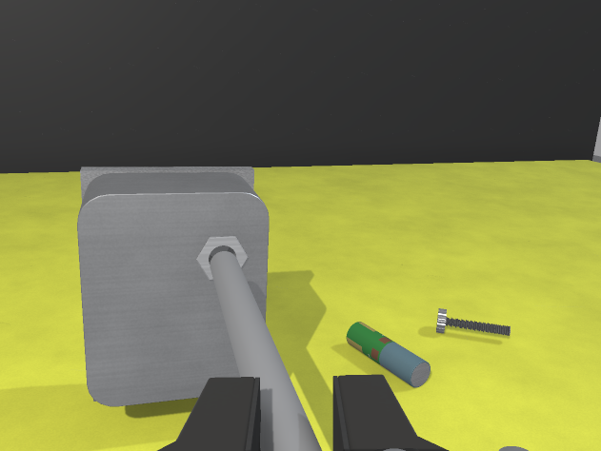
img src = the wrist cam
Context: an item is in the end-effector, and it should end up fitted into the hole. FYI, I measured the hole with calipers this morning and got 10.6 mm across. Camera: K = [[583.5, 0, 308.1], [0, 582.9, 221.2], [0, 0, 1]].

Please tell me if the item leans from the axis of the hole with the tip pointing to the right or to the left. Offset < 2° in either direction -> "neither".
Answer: neither
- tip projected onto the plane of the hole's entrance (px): [215, 244]
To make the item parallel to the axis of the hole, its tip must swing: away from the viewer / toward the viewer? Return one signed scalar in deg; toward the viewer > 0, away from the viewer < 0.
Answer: 4
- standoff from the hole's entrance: 22 mm
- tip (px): [224, 264]
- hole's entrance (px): [222, 258]
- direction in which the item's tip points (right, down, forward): [-0.24, -0.22, 0.94]
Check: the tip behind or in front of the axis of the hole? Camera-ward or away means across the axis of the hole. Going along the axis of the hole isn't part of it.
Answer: in front
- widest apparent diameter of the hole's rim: 28 px
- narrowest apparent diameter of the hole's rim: 26 px
